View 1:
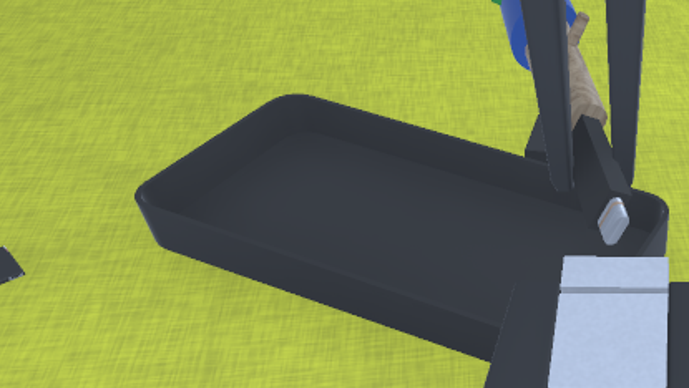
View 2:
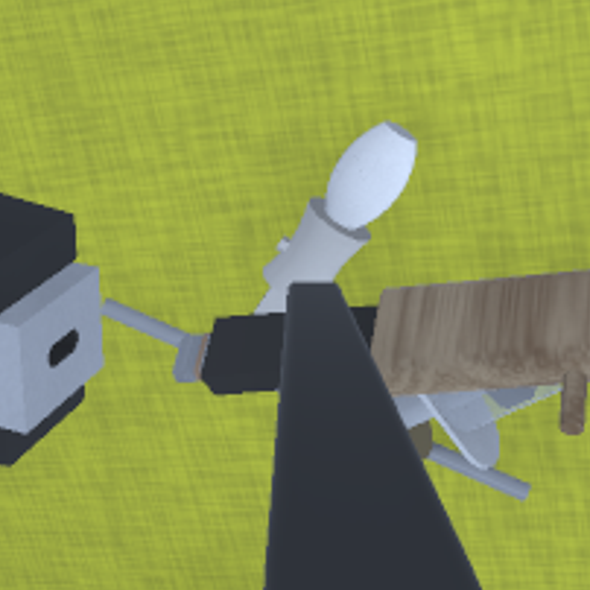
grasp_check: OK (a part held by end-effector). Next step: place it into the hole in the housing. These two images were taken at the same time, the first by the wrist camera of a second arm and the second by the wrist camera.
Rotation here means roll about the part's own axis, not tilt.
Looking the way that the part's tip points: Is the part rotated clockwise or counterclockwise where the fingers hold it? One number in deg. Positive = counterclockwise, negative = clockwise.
31
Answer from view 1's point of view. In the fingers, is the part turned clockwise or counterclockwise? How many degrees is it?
Clockwise, 31 deg
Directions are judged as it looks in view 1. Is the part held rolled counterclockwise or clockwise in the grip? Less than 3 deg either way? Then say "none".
Clockwise
